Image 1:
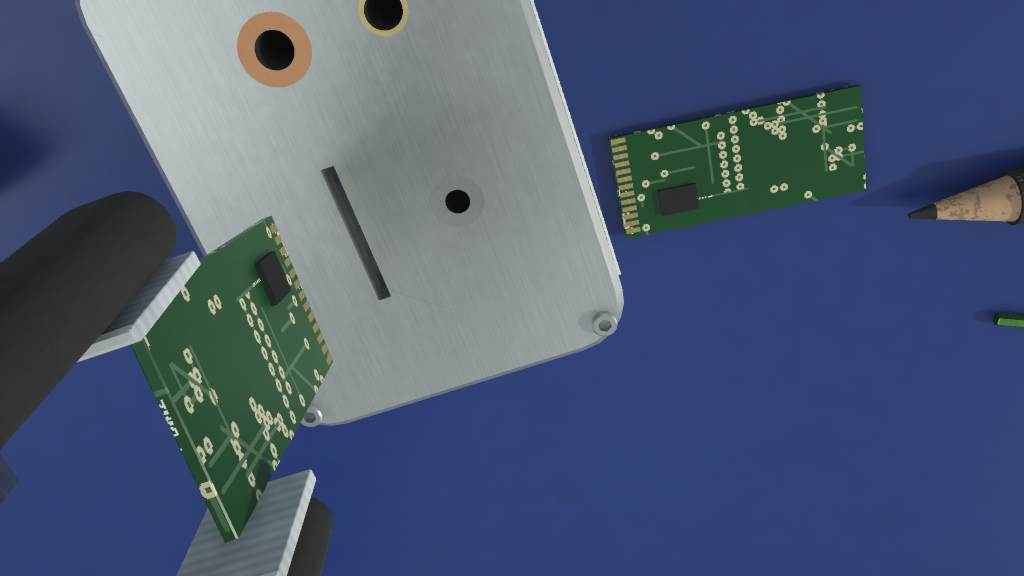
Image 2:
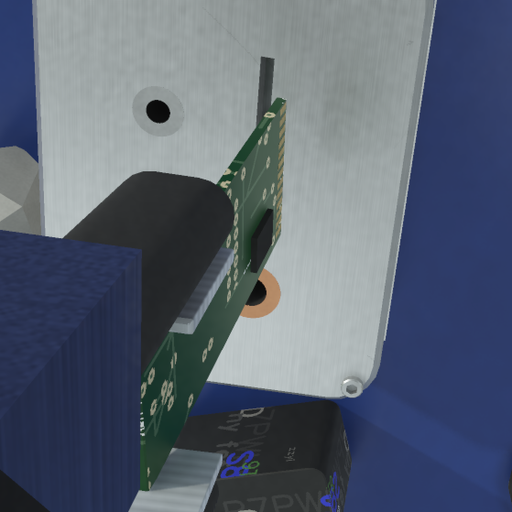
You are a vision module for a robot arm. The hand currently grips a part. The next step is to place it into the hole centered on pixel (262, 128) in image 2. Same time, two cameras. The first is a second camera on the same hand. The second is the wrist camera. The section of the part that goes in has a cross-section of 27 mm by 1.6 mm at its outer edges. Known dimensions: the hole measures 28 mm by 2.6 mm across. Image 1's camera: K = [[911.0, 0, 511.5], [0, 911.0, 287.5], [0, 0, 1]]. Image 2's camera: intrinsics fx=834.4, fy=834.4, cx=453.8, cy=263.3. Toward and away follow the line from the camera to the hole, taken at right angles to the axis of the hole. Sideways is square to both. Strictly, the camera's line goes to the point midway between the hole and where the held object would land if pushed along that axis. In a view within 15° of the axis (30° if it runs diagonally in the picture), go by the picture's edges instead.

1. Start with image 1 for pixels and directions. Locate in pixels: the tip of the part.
(298, 291)
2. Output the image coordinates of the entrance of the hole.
(356, 235)
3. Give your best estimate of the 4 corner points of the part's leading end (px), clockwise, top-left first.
(262, 218), (271, 215), (333, 361), (324, 364)
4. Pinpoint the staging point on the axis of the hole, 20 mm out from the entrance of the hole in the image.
(340, 277)
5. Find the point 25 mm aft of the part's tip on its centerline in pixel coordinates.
(263, 332)
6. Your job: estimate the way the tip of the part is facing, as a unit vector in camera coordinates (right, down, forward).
[-0.03, -0.23, 0.97]
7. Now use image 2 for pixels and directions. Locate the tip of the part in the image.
(279, 168)
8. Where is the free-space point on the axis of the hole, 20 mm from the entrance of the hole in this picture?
(239, 158)
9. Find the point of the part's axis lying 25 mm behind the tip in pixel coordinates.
(235, 244)
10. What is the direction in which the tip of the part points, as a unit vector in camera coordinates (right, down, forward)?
[0.09, -0.55, 0.83]
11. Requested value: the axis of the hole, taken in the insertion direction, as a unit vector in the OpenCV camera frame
[-0.01, -0.41, 0.91]
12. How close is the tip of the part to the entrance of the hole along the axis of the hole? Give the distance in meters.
0.0212 m
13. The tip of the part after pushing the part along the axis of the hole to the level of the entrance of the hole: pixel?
(298, 136)
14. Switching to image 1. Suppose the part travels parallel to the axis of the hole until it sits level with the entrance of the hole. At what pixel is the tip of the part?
(320, 245)
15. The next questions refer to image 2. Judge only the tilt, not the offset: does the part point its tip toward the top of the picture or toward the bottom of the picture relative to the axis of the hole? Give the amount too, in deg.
up, 9°
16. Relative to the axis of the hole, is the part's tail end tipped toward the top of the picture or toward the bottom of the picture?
down
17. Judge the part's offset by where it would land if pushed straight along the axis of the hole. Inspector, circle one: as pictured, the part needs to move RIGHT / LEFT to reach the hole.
Left
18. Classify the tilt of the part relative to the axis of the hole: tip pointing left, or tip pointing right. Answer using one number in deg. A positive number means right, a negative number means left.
6
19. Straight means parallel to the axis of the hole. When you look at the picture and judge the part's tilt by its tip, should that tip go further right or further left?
The tip should go further left.
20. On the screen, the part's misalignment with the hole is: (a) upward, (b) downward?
(b) downward
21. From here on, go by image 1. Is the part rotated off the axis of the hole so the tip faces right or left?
right
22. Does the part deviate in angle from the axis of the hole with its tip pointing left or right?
right
